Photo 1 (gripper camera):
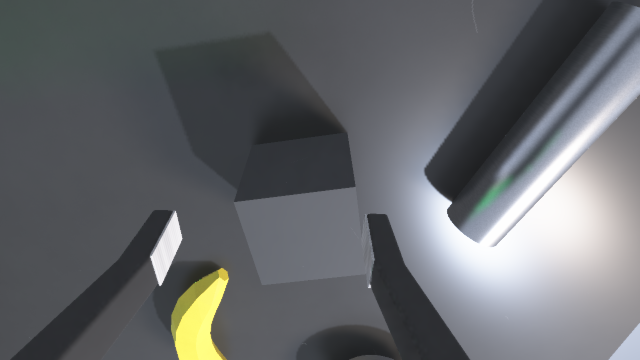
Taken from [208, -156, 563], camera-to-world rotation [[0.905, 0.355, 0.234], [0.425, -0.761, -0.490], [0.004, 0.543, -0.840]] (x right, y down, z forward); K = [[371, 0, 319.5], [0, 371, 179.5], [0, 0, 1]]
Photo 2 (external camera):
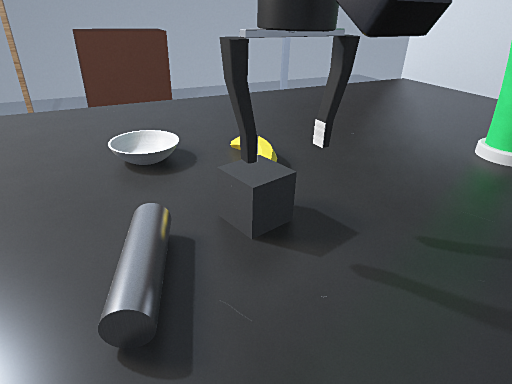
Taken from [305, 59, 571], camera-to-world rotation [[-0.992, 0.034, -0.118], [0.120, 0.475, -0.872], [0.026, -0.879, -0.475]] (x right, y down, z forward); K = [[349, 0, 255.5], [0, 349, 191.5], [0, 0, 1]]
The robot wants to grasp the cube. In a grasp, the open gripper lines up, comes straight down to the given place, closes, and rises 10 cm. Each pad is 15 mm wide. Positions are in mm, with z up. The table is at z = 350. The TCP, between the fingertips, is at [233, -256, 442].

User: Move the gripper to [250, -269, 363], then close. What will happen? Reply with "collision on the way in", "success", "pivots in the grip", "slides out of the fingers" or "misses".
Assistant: success

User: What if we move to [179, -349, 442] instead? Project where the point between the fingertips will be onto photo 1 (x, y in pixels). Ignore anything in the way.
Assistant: [106, 319]

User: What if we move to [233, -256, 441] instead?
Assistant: [271, 223]
